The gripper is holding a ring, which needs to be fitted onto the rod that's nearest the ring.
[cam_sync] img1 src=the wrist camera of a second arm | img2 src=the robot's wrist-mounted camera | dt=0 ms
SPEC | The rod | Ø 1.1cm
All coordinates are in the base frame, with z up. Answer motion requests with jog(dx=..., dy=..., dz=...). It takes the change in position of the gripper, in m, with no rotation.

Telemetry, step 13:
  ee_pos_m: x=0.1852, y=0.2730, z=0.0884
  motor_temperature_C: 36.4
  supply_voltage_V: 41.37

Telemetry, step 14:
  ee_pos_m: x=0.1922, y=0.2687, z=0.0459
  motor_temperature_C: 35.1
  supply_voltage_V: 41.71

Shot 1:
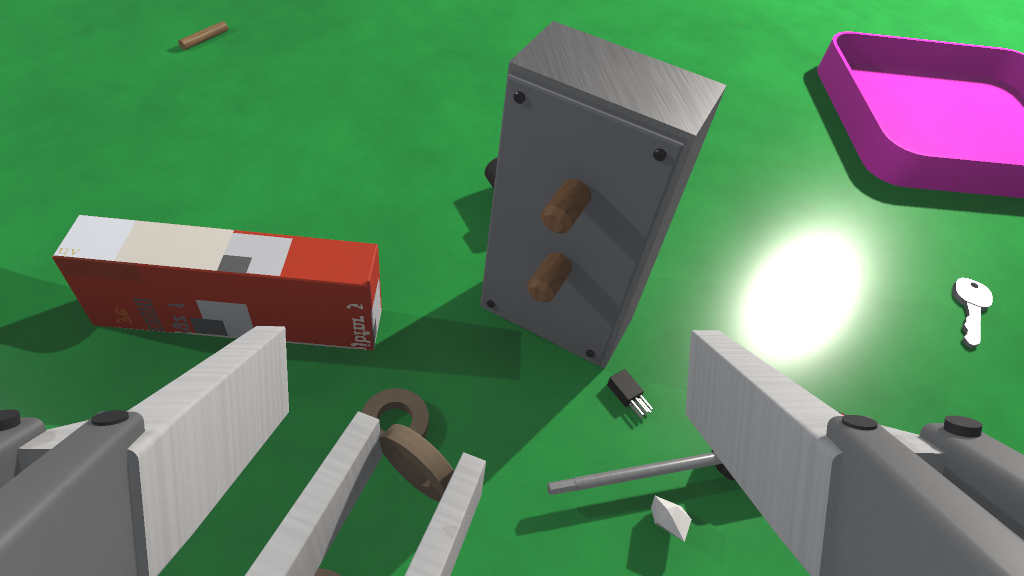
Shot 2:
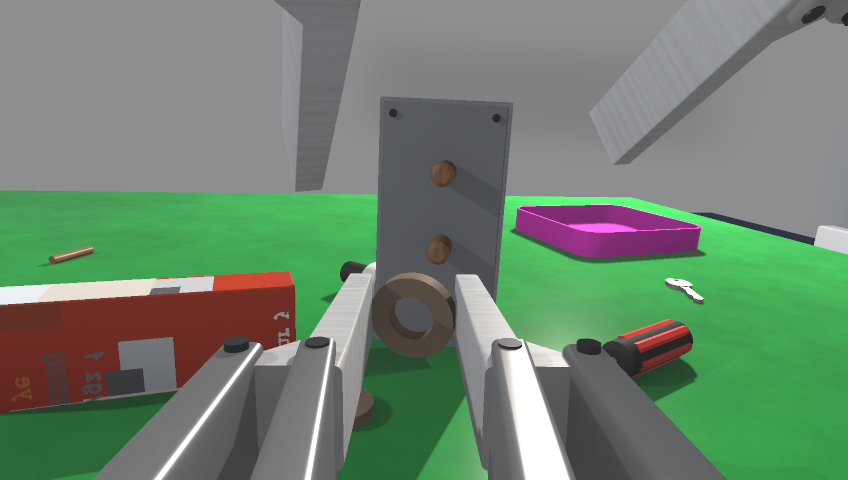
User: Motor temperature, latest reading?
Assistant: 35.1 C
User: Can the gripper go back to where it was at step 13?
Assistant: jog(dx=-0.0070, dy=0.0043, dz=0.0425)
